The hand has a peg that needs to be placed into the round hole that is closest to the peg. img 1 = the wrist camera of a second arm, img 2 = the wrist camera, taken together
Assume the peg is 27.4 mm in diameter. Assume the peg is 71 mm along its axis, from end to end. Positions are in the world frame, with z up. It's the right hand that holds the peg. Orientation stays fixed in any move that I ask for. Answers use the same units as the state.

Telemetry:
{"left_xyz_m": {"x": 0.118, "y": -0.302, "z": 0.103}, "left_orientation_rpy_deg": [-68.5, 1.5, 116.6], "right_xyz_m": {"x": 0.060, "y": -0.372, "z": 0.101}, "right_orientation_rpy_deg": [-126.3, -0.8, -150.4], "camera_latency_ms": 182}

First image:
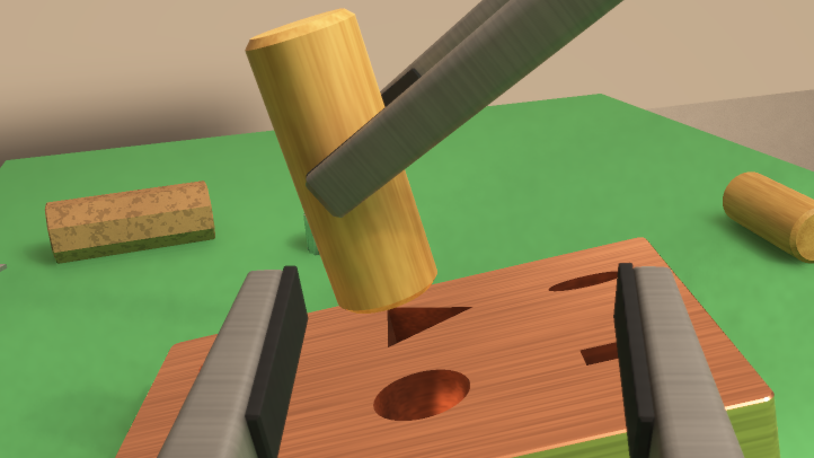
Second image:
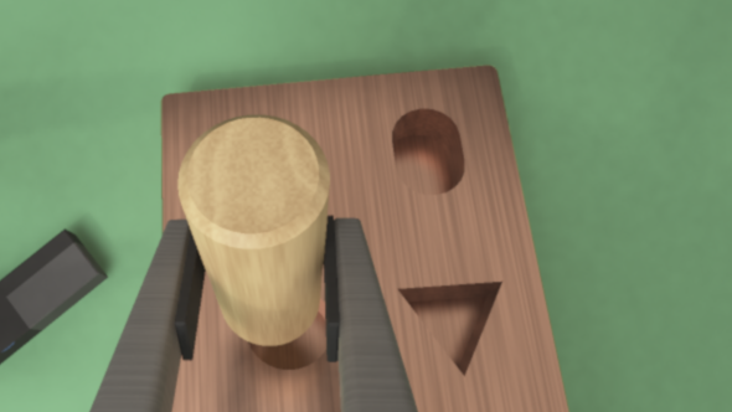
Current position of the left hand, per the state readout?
{"x": 0.118, "y": -0.302, "z": 0.103}
